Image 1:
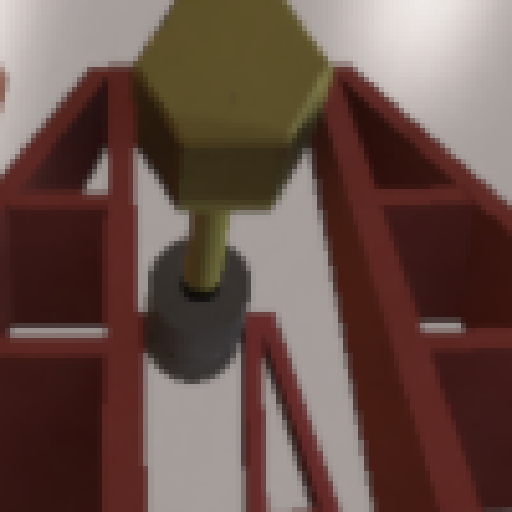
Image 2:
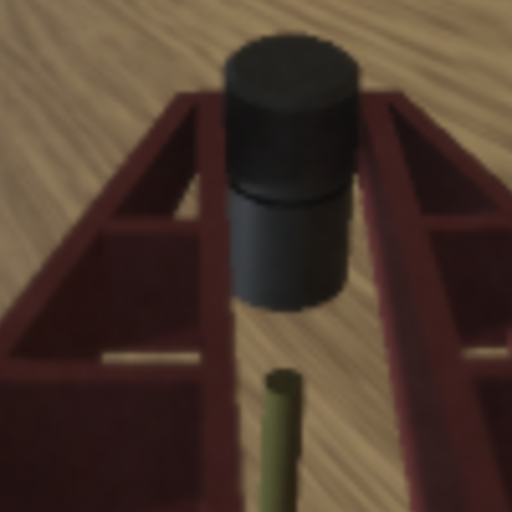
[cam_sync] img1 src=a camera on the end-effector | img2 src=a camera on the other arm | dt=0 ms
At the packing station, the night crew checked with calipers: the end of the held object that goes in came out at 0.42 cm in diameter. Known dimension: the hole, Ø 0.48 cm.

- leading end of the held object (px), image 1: (202, 273)
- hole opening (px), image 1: (200, 284)
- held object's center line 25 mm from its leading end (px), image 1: (214, 193)
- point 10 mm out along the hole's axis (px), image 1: (204, 257)
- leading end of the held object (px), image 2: (284, 381)
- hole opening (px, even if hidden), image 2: (283, 271)
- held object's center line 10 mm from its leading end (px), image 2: (281, 450)
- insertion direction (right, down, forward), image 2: [0.01, -0.91, -0.41]
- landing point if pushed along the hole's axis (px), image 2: (289, 288)
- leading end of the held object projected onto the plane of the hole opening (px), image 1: (197, 305)
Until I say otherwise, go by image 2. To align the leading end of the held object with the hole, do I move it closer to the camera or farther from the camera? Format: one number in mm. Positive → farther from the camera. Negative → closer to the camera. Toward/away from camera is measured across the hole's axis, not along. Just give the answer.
2.7
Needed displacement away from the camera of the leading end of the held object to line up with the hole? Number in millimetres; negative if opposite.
2.7
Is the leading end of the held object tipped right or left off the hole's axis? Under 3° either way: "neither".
neither
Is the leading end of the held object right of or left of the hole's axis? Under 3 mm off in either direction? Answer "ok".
ok
